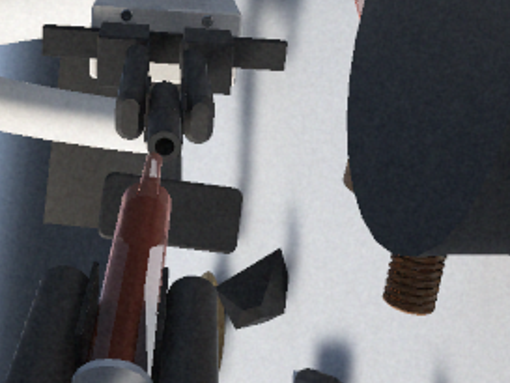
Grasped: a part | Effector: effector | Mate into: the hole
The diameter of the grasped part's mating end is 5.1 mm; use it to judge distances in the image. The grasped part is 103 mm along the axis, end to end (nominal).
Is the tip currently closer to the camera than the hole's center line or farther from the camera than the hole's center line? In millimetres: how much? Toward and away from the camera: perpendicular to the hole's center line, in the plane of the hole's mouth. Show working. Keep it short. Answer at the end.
Tip at [153, 159], hole at [164, 146]
Gap along the axis ≈ 11.9 mm
Pushed straight in, it lands at [154, 142]
Its miss has a component of 3.6 px closer to the camera
Scale that way ≈ 3.34 px/mm
Offset = 3.6 / 3.34 = 1.1 mm
Answer: closer, 1.1 mm
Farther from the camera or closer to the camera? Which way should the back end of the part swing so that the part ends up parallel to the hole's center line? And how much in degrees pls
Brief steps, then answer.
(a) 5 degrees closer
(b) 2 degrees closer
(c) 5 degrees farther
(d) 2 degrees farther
If it were straight, the part would be seen about 23° from end-on
It's seen about 28° from end-on
Its back end leans 28 - 23 = 5° farther from the camera, so its tip points closer to the camera
Answer: a
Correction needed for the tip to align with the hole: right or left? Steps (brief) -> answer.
Tip at [153, 159], hole at [164, 146]
Gap along the axis ≈ 11.9 mm
Pushed straight in, it lands at [154, 142]
Its miss has a component of 10.0 px left
Scale that way ≈ 3.59 px/mm
Offset = 10.0 / 3.59 = 2.8 mm
Answer: right
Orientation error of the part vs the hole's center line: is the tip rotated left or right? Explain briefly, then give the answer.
Tip at [153, 159]
50 mm back along its center line: [134, 274]
If it were straight, that would be at [149, 257]
The difference has a component of 14.7 px left
At about 5.02 px/mm, that's 14.7 / 5.02 = 2.9 mm
Its back end leans asin(2.9 / 50) = 3° that way, so its tip points right
Answer: right
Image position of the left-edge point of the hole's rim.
[154, 146]
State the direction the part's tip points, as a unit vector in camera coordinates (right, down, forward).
[0.03, -0.41, 0.91]
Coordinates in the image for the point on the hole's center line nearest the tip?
[164, 163]
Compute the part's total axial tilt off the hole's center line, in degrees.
6 degrees
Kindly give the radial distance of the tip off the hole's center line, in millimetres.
3.0 mm
